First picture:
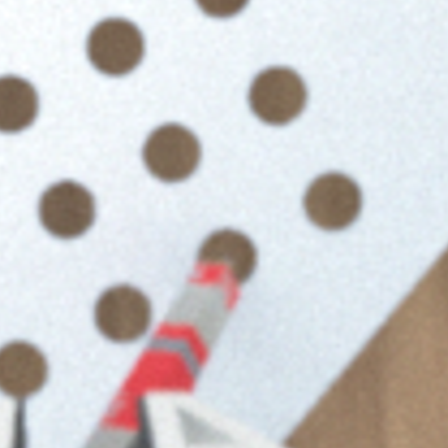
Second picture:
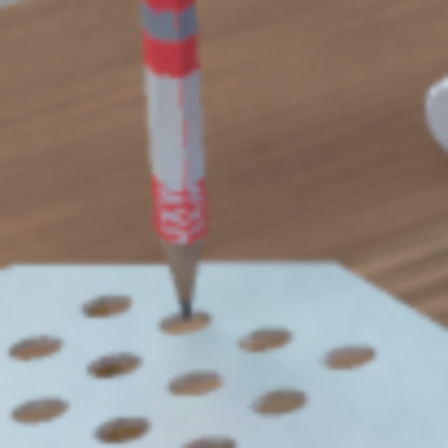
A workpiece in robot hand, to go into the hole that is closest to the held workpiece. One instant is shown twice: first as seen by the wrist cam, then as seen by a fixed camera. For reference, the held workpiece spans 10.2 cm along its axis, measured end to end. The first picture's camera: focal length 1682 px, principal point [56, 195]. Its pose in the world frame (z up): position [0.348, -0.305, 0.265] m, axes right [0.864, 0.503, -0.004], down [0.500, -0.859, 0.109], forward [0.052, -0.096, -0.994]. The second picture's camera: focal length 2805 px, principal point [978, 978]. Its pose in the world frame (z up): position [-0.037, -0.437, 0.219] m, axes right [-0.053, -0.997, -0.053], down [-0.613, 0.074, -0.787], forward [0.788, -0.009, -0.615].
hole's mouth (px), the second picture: [185, 322]
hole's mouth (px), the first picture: [227, 258]
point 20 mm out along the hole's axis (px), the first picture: [242, 281]
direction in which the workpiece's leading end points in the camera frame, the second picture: [-0.15, 0.69, 0.71]
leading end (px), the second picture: [186, 320]
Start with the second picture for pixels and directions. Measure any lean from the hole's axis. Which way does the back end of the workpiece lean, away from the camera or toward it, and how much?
Toward the camera, 11 degrees.
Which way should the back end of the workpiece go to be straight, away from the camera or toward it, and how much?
Away from the camera, 11 degrees.
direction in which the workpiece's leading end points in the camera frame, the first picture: [0.23, -0.20, 0.95]
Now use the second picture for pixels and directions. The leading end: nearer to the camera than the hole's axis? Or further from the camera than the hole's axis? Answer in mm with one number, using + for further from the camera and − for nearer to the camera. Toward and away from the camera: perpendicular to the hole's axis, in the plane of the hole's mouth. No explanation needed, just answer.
0.1
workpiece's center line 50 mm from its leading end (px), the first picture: [167, 368]
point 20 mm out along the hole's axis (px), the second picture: [155, 202]
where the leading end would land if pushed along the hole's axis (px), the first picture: [227, 260]
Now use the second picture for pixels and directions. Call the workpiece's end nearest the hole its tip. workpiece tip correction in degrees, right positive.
9
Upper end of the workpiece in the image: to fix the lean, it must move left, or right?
left
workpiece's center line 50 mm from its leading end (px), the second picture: [169, 29]
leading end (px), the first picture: [227, 260]
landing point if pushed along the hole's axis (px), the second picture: [186, 322]
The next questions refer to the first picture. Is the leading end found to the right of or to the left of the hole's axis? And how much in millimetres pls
0.0 mm
